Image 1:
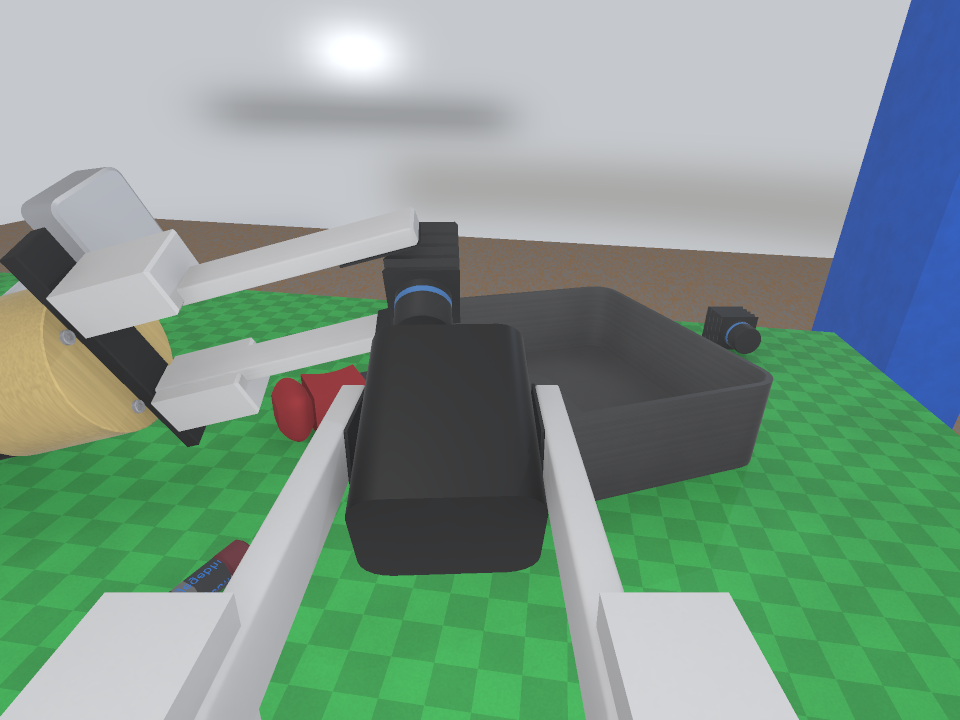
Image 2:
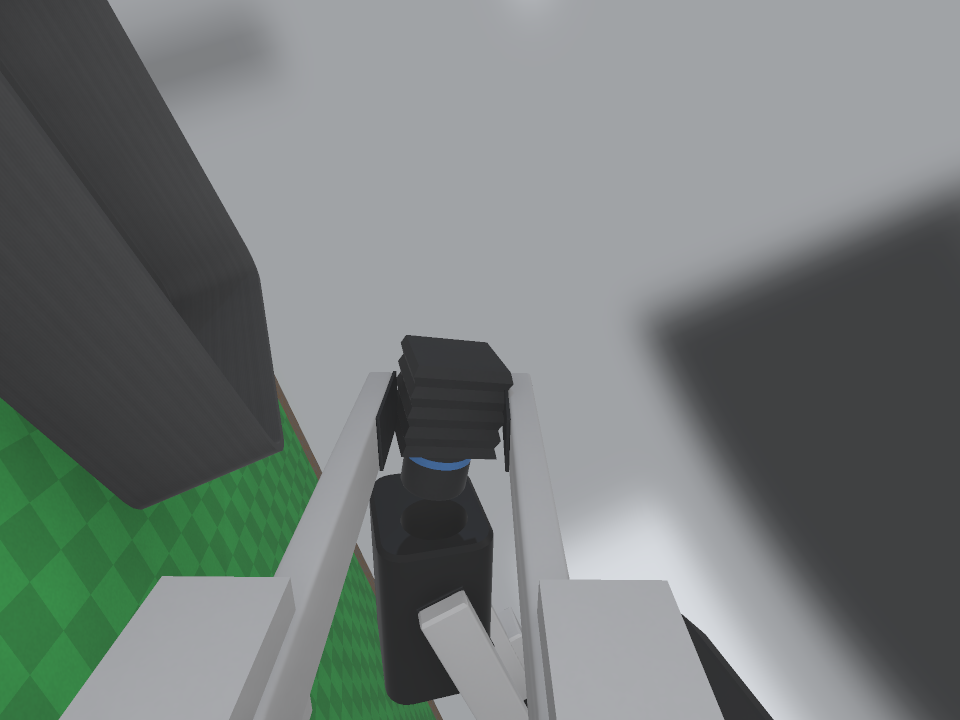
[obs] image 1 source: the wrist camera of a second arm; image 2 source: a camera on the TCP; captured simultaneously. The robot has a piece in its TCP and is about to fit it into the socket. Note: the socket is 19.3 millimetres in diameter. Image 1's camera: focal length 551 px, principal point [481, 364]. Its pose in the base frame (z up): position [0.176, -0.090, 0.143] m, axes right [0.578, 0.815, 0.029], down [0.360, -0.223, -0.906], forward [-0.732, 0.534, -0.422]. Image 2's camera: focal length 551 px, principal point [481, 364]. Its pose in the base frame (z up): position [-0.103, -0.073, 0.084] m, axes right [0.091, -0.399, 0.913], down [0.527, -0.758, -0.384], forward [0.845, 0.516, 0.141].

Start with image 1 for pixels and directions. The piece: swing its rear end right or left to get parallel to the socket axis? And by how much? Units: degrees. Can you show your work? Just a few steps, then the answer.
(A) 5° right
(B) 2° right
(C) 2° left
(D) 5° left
Tip at [422, 334]
30 mm back along its center line: [423, 265]
If it were straight, that would be at [426, 277]
The difference has a component of 2.6 px left
At about 2.97 px/mm, that's 2.6 / 2.97 = 0.9 mm
Its rear end leans asin(0.9 / 30) = 2° that way, so its tip points right
So: B
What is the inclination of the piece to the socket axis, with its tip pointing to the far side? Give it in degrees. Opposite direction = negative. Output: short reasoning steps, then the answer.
Tip at [422, 334]
30 mm back along its center line: [423, 265]
If it were straight, that would be at [426, 277]
The difference has a component of 12.2 px to the near side
At about 2.47 px/mm, that's 12.2 / 2.47 = 4.9 mm
Its rear end leans asin(4.9 / 30) = 9° that way, so its tip points to the far side
So: +9
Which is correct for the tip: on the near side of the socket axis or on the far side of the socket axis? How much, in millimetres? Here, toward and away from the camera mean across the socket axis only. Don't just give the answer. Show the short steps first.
Image 1: tip at [422, 334], socket at [428, 363]
Image 2: tip at [432, 482], socket at [434, 517]
Let g be the gap along the axis, d the offset away from image 1's camera, and s the offset to the right in image 1
s ≈ -1.9 mm
In image 1 it looks 8.7 mm out along the axis: 0.69 g - 0.72 d - 0.01 s = 8.7
In image 2 it looks -0.3 mm across the axis (right is positive): -0.97 d - 0.26 s = -0.3
Solving: g = 13.4 mm, d = 0.8 mm
So: 0.8 mm to the far side
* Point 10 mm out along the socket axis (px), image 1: [429, 340]
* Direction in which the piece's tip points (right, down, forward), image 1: [0.05, 0.80, -0.59]
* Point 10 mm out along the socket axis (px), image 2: [433, 488]
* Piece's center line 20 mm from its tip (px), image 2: [444, 417]
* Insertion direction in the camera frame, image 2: [-0.02, 0.93, 0.37]
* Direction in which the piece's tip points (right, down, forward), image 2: [-0.18, 0.92, 0.34]
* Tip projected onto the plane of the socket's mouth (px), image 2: [433, 522]
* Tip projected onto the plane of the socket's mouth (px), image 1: [421, 365]
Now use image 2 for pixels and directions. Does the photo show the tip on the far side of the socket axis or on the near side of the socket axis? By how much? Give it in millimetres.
2.1 mm to the near side
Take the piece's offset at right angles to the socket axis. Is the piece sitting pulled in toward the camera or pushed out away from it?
Pulled in toward the camera, 2.1 mm.
